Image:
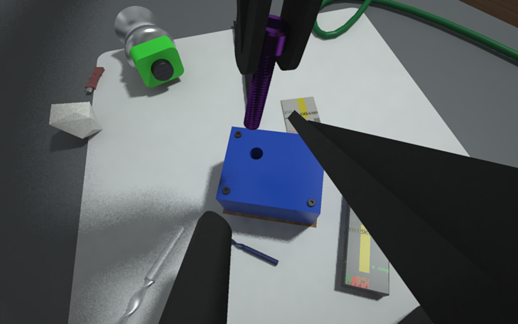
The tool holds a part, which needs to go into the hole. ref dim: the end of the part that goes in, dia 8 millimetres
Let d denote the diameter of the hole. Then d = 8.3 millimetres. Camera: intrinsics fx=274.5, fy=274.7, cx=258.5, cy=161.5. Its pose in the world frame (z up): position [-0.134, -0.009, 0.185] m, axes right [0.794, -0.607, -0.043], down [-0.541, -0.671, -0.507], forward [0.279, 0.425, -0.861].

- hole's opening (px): (256, 153)
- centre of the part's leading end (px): (251, 124)
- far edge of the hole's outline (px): (255, 147)
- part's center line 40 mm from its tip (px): (267, 49)
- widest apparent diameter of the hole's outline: 13 px
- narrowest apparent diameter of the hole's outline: 12 px
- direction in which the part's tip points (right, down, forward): [-0.17, 0.55, 0.82]
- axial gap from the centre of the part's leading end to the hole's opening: 42.3 mm
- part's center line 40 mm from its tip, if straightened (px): (240, 65)
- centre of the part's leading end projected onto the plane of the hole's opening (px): (257, 158)

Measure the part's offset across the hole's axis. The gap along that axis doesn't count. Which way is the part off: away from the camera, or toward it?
toward

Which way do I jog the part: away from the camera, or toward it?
away

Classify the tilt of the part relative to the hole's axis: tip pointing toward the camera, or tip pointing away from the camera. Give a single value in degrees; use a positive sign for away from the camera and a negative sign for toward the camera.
-10

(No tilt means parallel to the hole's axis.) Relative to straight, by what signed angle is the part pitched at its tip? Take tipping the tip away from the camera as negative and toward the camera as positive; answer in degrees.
+10°

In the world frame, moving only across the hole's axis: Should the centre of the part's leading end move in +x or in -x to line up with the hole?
+x

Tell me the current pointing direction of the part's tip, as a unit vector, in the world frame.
[-0.20, 0.08, -0.98]

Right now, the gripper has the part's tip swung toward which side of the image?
Left

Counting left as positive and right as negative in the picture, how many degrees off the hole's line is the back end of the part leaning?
-15°

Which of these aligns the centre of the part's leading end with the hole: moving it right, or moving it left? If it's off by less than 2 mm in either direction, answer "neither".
neither
